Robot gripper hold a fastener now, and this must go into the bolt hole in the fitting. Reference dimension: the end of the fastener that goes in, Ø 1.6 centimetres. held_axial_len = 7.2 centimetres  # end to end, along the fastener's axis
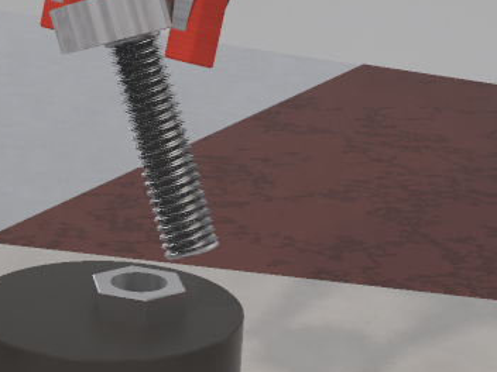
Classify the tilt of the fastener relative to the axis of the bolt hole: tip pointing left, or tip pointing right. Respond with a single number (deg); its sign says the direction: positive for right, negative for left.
18
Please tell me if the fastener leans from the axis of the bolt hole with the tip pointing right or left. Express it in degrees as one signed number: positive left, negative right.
-18
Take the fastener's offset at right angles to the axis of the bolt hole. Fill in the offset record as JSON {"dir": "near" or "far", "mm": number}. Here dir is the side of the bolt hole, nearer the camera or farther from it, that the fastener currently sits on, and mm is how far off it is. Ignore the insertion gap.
{"dir": "near", "mm": 6.4}
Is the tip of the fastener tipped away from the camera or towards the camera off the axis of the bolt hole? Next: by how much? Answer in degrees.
towards, 10 degrees
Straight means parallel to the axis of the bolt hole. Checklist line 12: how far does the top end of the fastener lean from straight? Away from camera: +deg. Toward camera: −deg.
10°
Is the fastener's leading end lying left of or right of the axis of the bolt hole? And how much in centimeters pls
right, 1.46 cm
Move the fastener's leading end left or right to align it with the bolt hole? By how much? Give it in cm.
left, 1.46 cm
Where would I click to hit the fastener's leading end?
(192, 251)
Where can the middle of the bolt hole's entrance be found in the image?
(139, 281)
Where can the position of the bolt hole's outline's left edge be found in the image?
(110, 280)
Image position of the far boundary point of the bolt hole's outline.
(139, 272)
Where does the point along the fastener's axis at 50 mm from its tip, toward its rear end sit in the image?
(142, 75)
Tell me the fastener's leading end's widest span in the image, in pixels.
52 px
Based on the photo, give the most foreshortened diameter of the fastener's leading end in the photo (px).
8 px
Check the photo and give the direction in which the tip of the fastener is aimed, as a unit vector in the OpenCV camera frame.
[0.24, 0.94, 0.25]
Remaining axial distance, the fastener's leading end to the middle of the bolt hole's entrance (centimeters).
1.21 cm
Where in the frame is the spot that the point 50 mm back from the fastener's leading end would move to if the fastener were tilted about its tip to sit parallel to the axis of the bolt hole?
(200, 73)
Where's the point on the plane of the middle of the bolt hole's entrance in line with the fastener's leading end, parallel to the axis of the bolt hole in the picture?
(190, 292)
